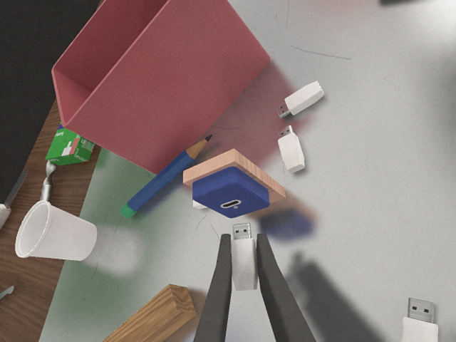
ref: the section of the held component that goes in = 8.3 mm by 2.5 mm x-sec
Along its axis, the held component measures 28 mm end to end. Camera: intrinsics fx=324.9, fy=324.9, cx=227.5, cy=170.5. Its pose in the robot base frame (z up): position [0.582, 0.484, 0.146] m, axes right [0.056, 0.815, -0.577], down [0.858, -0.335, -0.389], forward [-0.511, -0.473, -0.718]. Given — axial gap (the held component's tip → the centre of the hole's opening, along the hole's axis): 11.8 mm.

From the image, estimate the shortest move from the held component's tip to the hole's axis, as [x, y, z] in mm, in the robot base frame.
[0.0, -5.5, -0.9]
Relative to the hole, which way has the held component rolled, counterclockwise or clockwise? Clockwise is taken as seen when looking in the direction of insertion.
Clockwise
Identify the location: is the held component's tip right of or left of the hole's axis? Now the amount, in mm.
4 mm right
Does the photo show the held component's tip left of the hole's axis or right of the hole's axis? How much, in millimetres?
4 mm right
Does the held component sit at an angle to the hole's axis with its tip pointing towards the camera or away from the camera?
Towards
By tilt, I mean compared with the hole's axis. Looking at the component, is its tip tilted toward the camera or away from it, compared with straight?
toward
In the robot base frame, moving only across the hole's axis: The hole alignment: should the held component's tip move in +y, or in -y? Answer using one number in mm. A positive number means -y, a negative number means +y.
6
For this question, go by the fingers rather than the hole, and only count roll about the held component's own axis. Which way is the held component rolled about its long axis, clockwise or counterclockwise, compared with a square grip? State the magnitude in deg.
19.2° counterclockwise
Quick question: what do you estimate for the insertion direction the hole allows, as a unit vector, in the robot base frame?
[-1.00, 0.00, 0.00]
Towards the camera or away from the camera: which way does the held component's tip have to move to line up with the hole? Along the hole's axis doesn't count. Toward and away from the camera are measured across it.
Away
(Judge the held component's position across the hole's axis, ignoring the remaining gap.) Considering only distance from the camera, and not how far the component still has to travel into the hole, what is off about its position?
It is too close to the camera
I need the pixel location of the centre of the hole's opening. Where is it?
(230, 204)
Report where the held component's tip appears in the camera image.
(241, 224)
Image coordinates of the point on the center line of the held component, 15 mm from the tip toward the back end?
(244, 258)
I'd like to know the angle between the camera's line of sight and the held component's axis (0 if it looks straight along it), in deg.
80.2
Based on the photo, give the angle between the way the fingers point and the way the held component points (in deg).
46.7
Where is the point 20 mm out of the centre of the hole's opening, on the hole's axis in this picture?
(233, 245)
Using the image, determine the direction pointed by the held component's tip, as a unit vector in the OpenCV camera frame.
[-0.06, -0.94, 0.33]
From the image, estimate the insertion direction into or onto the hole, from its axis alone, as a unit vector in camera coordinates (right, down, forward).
[-0.06, -0.86, 0.51]
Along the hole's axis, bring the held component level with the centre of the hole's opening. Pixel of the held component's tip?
(239, 199)
